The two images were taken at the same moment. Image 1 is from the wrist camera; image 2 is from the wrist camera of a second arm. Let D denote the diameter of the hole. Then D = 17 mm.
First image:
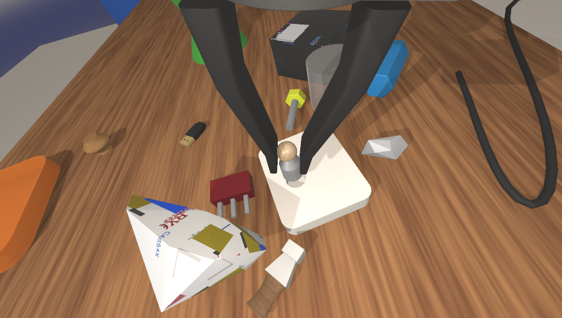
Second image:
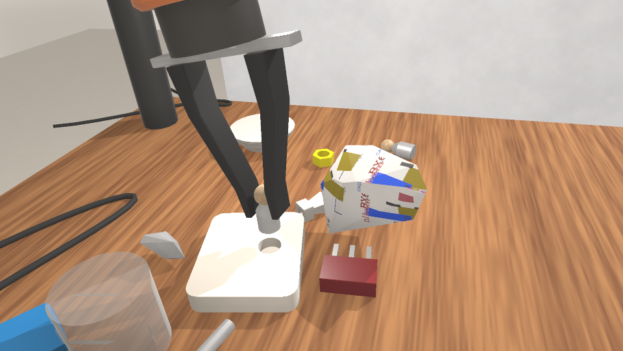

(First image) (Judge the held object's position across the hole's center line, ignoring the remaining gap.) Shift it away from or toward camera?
Away

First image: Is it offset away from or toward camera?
Toward

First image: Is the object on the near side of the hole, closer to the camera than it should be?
Yes
